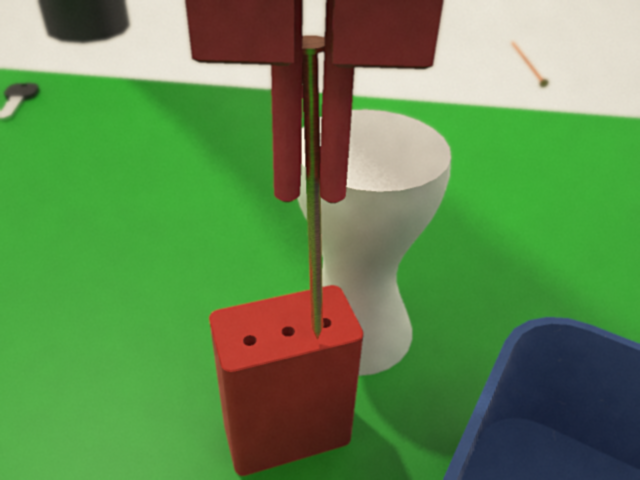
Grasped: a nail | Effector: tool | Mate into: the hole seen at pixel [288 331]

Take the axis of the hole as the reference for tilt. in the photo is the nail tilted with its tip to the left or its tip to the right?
right

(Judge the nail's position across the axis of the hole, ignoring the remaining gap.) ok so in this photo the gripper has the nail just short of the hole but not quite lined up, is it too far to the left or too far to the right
too far to the right

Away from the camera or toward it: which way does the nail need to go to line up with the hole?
away
